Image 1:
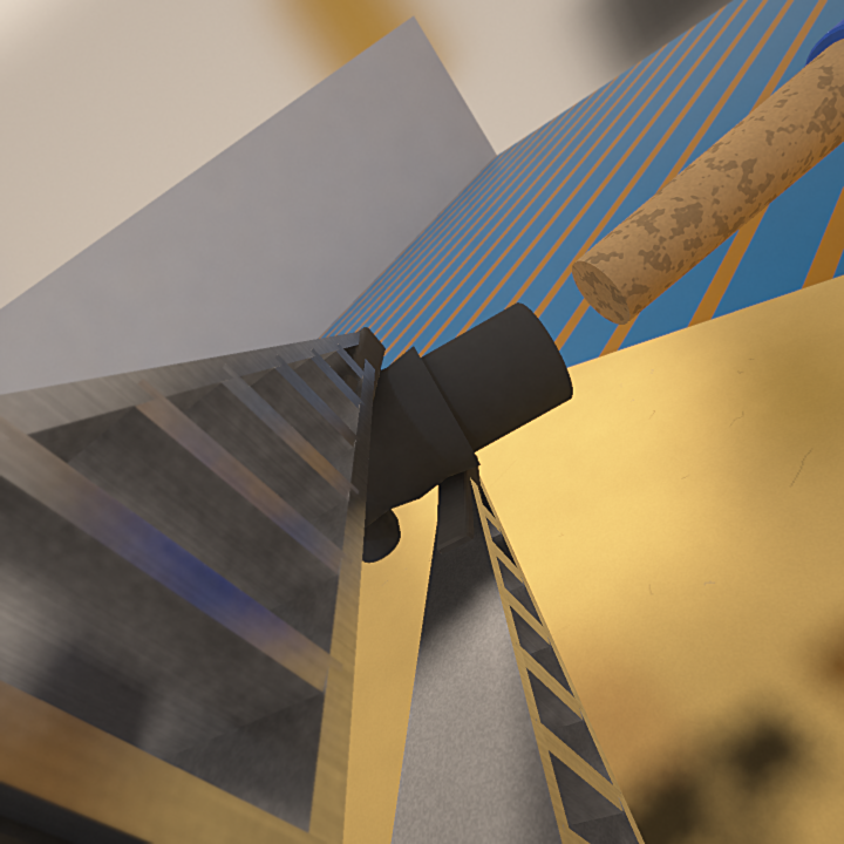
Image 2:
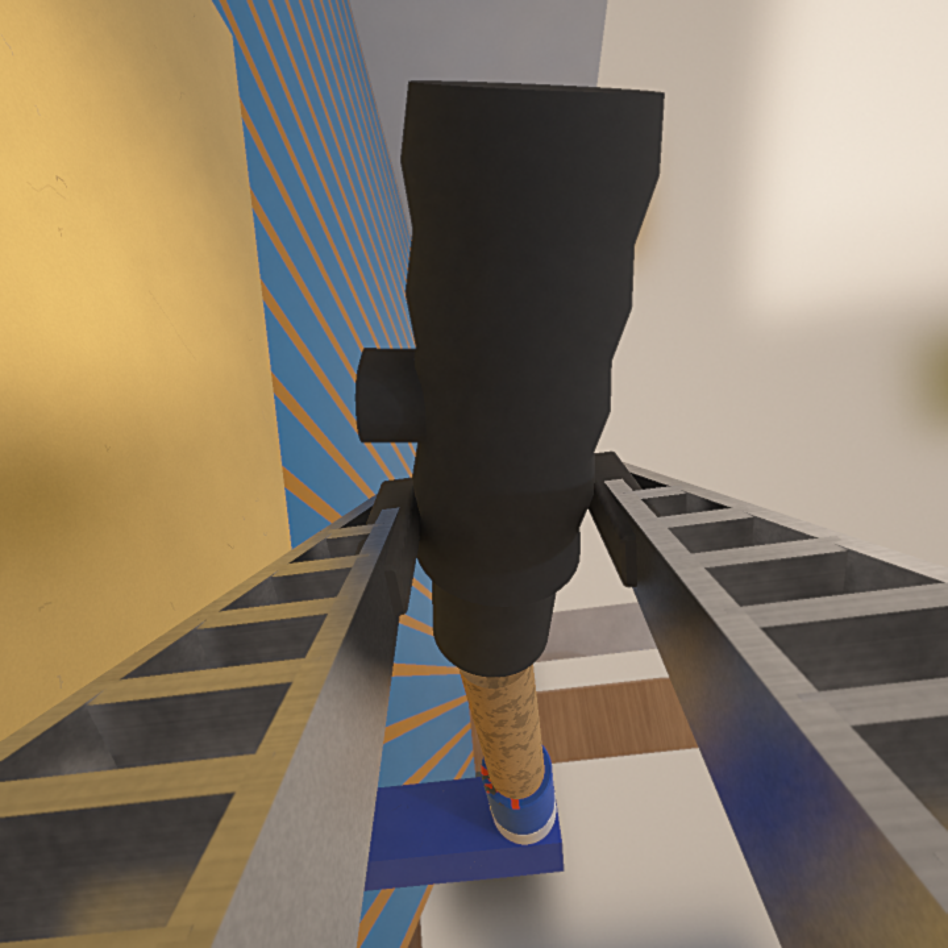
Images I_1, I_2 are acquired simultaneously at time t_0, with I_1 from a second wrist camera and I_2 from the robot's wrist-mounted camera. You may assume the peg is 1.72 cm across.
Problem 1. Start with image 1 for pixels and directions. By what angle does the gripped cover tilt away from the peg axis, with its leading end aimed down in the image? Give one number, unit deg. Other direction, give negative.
10.8
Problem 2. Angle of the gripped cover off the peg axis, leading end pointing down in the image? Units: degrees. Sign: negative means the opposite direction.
10.8
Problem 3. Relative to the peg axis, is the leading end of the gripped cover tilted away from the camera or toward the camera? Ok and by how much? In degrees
Toward, 0.5 deg
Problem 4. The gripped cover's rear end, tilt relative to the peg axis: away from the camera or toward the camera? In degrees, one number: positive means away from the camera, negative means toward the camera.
0.5
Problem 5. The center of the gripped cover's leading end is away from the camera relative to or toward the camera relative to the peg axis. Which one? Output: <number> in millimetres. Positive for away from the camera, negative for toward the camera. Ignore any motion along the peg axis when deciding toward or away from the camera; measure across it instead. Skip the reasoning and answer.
-5.1
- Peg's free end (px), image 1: (599, 293)
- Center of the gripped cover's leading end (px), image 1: (543, 351)
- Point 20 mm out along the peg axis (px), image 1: (527, 354)
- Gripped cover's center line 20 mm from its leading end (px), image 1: (458, 398)
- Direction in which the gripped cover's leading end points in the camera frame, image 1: [0.87, -0.49, -0.06]
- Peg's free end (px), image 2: (493, 652)
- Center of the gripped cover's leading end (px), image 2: (490, 627)
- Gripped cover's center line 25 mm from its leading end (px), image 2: (498, 532)
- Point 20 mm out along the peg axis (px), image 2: (483, 599)
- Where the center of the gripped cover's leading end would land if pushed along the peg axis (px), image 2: (499, 673)
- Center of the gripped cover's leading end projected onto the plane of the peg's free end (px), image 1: (612, 293)
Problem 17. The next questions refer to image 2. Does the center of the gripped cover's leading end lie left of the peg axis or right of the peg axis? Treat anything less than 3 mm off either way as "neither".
neither
